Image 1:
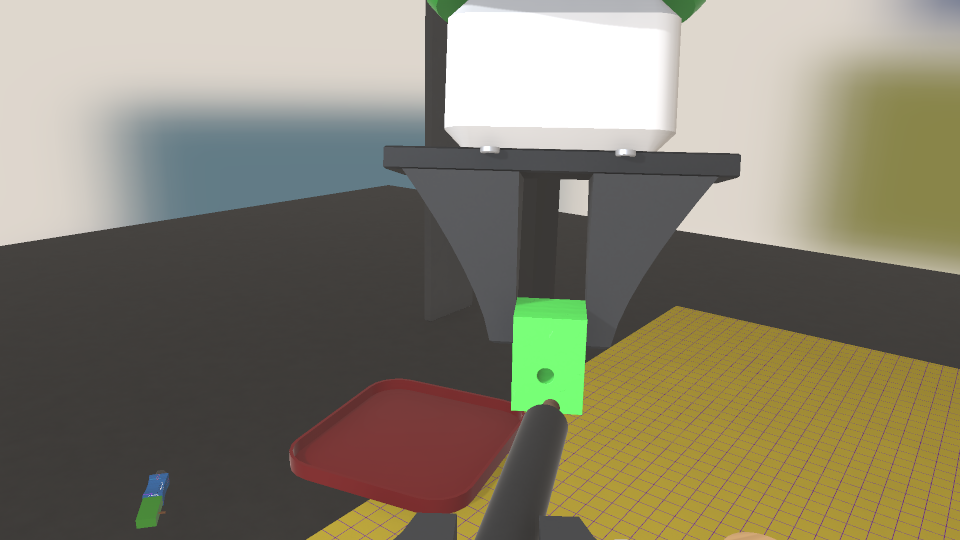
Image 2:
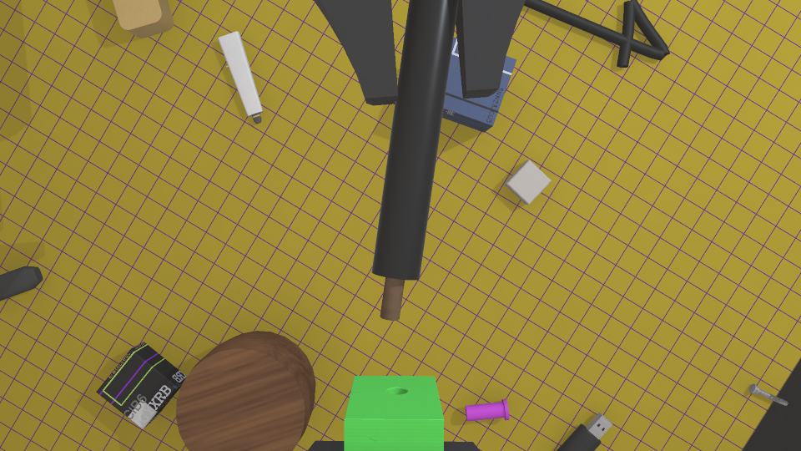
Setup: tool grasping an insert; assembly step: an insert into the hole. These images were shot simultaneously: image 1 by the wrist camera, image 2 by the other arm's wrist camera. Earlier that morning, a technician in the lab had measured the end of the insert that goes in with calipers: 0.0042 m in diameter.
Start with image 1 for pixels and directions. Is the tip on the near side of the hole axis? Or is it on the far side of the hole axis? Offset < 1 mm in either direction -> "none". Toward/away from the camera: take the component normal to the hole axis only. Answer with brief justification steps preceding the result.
Image 1: tip at [551, 406], hole at [545, 376]
Image 2: tip at [389, 318], hole at [397, 390]
Let g be the gap along the axis, d the offset away from image 1's camera, and s the offset to the right in image 1
s ≈ 1.7 mm
In image 1 it looks 7.0 mm out along the axis: 0.42 g + 0.91 d - 0.01 s = 7.0
In image 2 it looks 14.8 mm out along the axis: 0.95 g + 0.32 d = 14.8
Solving: g = 15.4 mm, d = 0.6 mm
=> none
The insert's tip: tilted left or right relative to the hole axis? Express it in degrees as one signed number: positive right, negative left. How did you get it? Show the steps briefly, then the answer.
Tip at [551, 406]
30 mm back along its center line: [528, 475]
If it were straight, that would be at [548, 477]
The difference has a component of 20.2 px left
At about 5.12 px/mm, that's 20.2 / 5.12 = 3.9 mm
Its back end leans asin(3.9 / 30) = 7° that way, so its tip points right
=> +7
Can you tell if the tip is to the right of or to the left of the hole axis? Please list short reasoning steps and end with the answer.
Tip at [551, 406], hole at [545, 376]
Gap along the axis ≈ 15.4 mm
Pushed straight in, it lands at [552, 379]
Its miss has a component of 6.6 px right
Scale that way ≈ 3.89 px/mm
Offset = 6.6 / 3.89 = 1.7 mm
=> Right
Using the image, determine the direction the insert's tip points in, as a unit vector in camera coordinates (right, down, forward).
[0.25, -0.24, 0.94]
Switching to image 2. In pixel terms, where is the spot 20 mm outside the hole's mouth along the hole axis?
[397, 297]
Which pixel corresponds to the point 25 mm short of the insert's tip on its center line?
[405, 202]
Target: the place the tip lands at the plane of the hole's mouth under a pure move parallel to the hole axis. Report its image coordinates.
[389, 389]
